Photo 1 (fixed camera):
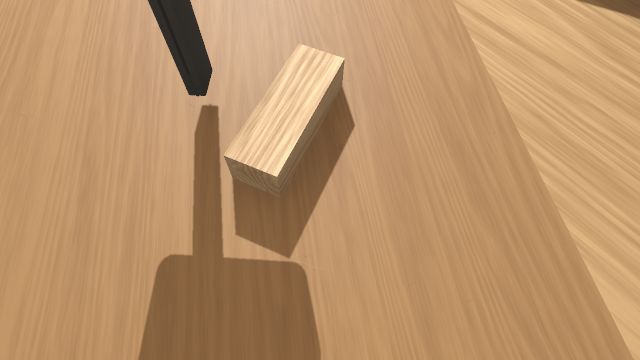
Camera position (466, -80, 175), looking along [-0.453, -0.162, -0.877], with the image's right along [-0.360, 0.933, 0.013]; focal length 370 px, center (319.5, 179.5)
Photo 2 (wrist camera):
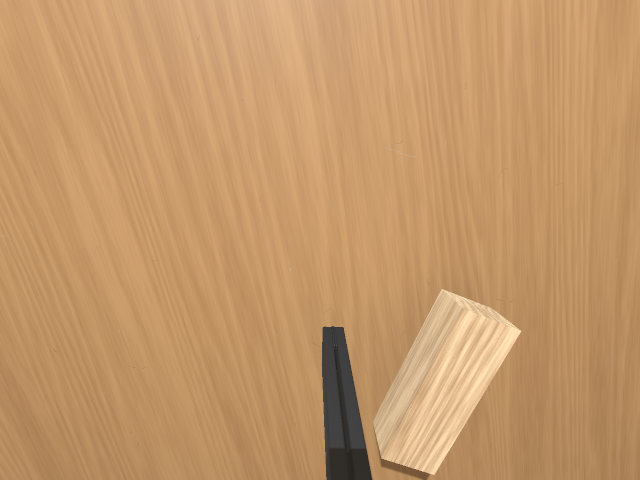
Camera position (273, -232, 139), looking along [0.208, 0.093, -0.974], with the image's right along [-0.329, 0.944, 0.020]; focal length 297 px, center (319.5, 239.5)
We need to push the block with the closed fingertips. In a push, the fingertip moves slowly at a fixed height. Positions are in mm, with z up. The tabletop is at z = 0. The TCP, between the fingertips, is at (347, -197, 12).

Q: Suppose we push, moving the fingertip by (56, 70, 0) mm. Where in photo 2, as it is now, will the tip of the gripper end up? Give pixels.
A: (418, 469)

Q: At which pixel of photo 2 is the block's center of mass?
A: (438, 381)

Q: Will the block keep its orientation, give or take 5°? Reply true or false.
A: false
